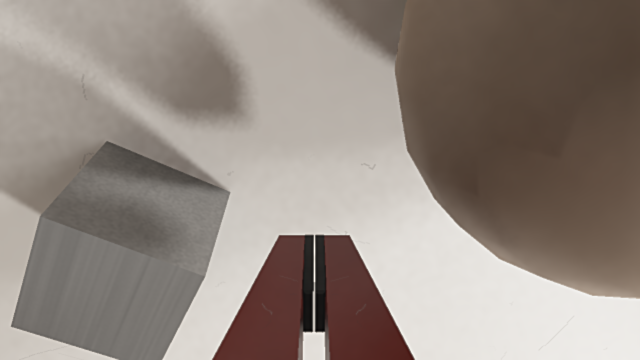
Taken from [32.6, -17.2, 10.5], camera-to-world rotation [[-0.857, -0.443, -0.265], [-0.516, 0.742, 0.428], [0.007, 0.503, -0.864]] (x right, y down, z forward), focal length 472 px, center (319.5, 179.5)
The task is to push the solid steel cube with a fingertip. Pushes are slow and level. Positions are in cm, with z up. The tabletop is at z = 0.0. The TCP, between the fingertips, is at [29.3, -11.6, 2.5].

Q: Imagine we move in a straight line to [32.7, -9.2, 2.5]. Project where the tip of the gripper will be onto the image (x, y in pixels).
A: [123, 266]

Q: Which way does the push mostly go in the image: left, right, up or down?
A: left

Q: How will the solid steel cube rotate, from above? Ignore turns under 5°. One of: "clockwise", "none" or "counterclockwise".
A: counterclockwise
